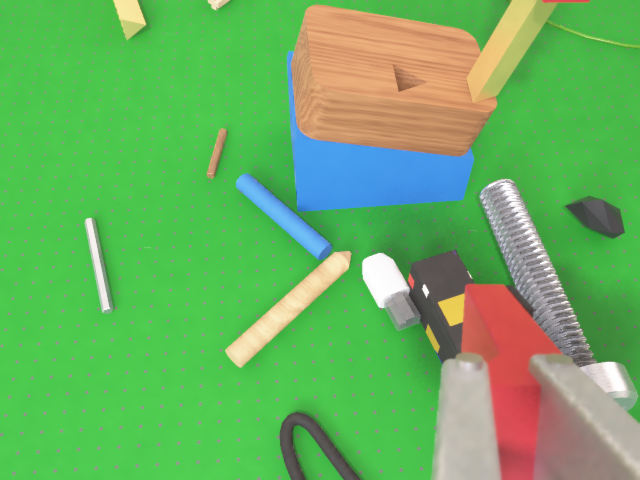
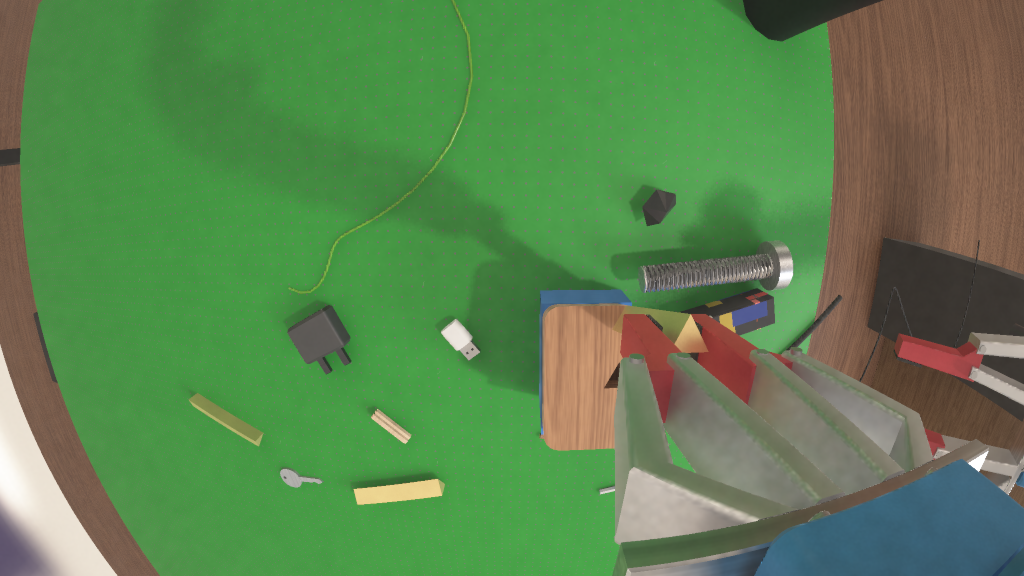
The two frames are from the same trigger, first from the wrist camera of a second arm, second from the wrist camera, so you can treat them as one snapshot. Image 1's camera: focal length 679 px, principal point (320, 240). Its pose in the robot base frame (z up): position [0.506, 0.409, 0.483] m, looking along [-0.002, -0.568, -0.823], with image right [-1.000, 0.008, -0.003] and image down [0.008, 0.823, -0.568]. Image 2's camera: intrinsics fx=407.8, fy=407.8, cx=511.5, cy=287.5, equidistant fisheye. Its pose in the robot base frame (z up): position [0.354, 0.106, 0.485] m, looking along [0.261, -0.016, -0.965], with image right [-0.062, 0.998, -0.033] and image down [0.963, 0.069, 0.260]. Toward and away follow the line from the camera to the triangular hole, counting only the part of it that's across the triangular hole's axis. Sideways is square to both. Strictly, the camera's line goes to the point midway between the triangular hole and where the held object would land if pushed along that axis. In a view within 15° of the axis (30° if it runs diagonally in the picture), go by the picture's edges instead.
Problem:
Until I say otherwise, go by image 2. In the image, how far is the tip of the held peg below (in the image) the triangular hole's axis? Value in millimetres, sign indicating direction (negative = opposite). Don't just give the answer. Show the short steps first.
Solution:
Leading end at (625, 321), triangular hole at (618, 379)
Gap along the axis ≈ 1.6 mm
Pushed straight in, it lands at (625, 321)
Its miss has a component of 58.1 px toward the top of the picture
Scale that way ≈ 1.64 px/mm
Offset = 58.1 / 1.64 = 35.4 mm
Answer: -35.4
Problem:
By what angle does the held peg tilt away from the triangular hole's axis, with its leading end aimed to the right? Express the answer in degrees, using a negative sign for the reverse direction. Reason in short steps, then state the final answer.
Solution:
Leading end at (625, 321)
50 mm back along its center line: (652, 329)
If it were straight, that would be at (650, 330)
The difference has a component of 2.2 px to the right
At about 1.96 px/mm, that's 2.2 / 1.96 = 1.1 mm
Its tail end leans asin(1.1 / 50) = 1° that way, so its leading end points to the left
Answer: -1
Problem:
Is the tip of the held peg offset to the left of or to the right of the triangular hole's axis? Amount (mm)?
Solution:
3.0 mm right
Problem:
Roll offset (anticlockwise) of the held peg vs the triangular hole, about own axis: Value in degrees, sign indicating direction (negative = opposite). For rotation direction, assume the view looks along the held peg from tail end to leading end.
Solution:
-1
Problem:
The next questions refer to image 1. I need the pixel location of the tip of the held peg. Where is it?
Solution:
(479, 92)
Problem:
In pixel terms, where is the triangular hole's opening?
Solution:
(406, 79)
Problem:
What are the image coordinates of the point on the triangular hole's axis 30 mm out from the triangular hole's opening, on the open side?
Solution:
(431, 26)
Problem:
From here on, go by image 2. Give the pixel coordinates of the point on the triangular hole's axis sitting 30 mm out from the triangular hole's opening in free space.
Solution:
(630, 391)
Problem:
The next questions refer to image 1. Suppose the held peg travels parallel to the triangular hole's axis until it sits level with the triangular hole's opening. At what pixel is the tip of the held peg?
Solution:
(477, 94)
